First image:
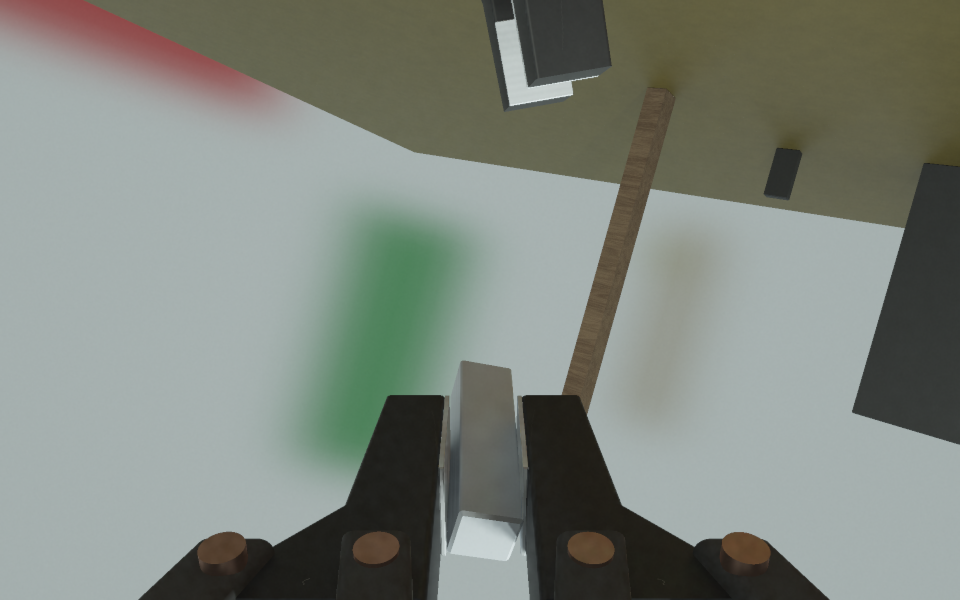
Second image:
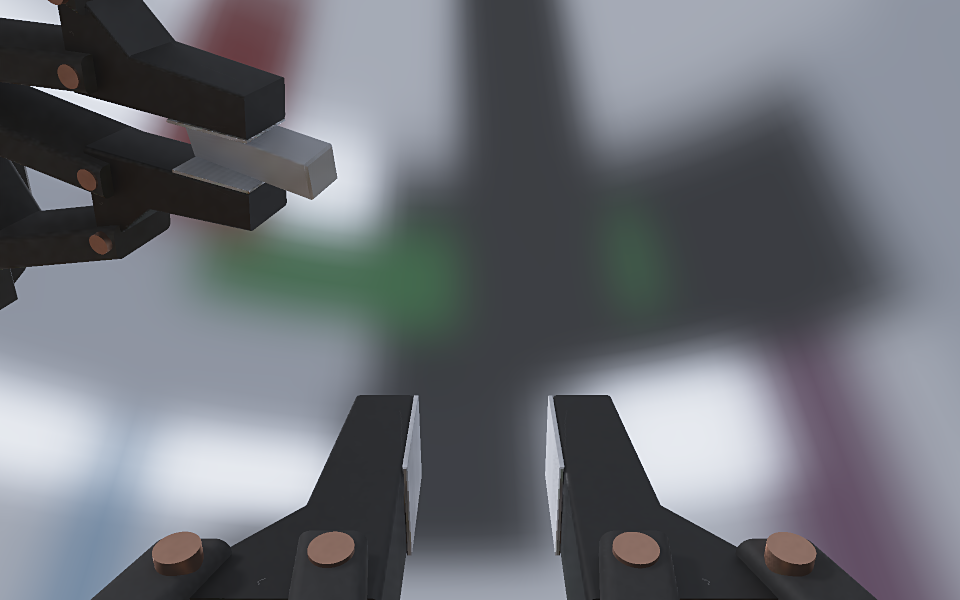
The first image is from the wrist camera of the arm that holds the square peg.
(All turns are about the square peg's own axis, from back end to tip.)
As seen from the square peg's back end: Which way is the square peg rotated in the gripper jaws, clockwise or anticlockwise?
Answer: Clockwise
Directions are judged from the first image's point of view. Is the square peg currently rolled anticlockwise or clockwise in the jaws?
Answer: Clockwise
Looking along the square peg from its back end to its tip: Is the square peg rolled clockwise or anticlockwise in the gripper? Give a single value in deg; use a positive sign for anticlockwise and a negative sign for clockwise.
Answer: -13
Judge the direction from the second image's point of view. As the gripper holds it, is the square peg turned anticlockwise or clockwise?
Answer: Anticlockwise
